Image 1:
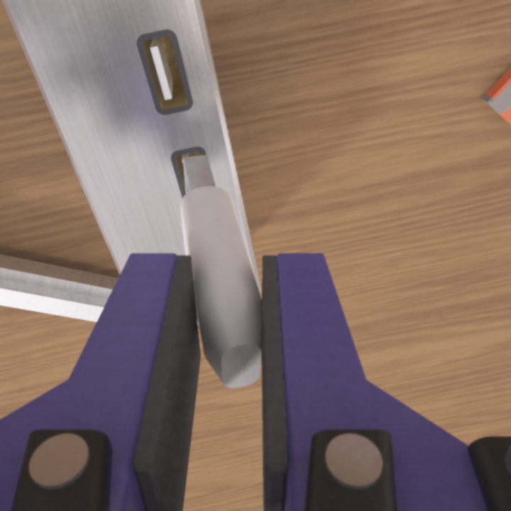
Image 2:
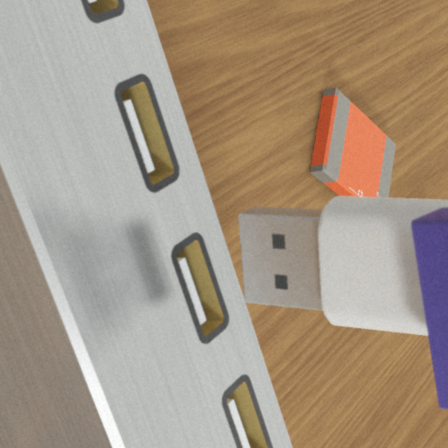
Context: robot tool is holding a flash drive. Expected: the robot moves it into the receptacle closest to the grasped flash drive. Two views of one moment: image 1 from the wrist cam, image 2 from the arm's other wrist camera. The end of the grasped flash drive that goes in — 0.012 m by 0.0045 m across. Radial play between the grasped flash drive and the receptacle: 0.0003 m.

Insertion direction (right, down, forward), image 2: [-0.79, 0.05, 0.61]
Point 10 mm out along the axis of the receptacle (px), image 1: [195, 204]
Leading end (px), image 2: [249, 254]
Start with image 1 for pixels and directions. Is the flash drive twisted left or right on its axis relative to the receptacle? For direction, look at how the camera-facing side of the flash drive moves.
Right
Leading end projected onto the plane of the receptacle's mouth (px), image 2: [196, 258]
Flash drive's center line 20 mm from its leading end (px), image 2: [394, 265]
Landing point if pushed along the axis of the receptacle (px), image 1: [195, 162]
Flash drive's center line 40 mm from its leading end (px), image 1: [238, 353]
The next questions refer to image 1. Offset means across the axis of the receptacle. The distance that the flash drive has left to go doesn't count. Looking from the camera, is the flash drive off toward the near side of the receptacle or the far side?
Near side
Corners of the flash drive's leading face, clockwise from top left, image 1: [182, 156], [207, 154], [209, 205], [187, 208]
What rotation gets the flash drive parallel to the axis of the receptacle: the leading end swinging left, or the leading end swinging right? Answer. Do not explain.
Right
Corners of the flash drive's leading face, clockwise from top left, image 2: [237, 213], [254, 205], [260, 293], [243, 303]
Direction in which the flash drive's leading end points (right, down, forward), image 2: [-0.87, -0.07, 0.49]
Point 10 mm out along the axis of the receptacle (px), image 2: [259, 285]
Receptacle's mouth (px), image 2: [201, 288]
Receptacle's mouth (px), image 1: [195, 180]
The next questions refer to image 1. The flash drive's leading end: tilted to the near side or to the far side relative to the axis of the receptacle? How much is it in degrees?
Near side, 8.5°
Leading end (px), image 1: [196, 182]
